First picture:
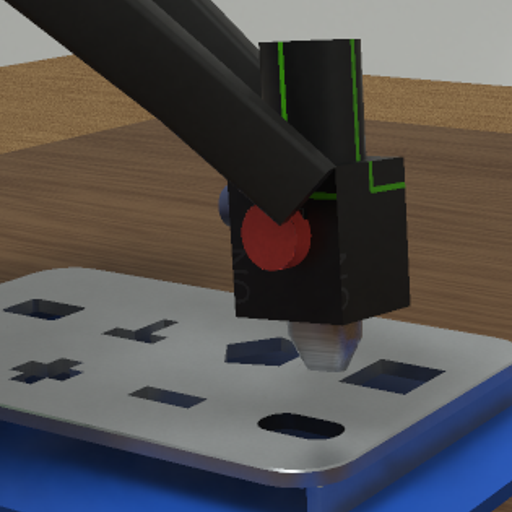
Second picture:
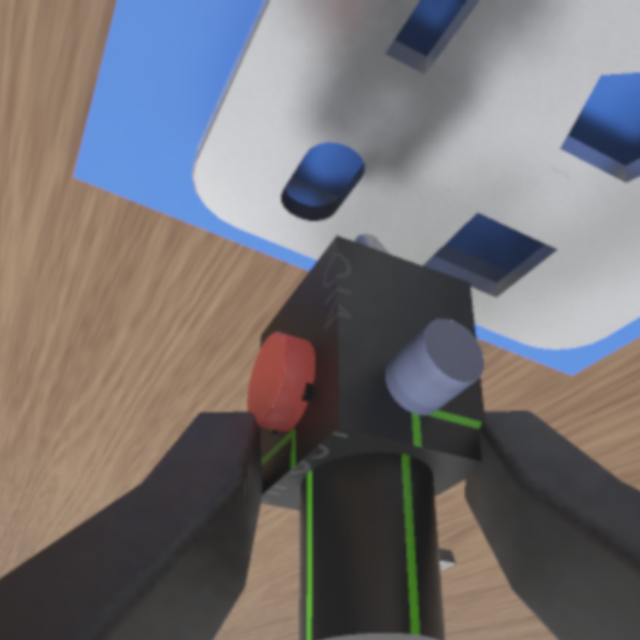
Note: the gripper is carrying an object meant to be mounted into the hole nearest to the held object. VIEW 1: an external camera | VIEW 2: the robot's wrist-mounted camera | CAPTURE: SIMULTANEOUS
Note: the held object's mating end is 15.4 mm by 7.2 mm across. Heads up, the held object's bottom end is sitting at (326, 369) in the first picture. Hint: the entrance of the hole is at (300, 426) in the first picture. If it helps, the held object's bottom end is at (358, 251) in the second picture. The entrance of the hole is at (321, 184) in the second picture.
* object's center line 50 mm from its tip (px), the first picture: (312, 99)
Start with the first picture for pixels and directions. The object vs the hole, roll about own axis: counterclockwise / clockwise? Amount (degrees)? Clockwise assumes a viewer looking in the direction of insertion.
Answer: clockwise, 1°
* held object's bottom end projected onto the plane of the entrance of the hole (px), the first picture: (328, 413)
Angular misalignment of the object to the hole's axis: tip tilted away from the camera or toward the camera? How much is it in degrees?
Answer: toward, 8°
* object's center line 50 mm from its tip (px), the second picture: (368, 566)
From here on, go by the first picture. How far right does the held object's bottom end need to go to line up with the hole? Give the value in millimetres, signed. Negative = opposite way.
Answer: -5.2
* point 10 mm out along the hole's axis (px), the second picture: (312, 236)
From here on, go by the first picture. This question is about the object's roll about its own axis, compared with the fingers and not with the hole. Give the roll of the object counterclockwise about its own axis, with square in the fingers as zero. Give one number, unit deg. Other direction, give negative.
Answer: -27
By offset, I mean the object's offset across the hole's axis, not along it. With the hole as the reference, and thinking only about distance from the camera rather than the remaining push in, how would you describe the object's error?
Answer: Further from the camera than the target
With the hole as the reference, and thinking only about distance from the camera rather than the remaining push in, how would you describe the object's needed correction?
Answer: Closer to the camera
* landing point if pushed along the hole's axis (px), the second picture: (364, 206)
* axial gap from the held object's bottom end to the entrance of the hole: 8.8 mm
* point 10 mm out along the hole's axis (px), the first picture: (298, 374)
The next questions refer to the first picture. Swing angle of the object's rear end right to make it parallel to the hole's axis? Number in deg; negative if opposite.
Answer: 1
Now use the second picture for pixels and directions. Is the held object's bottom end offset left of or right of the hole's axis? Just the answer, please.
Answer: right
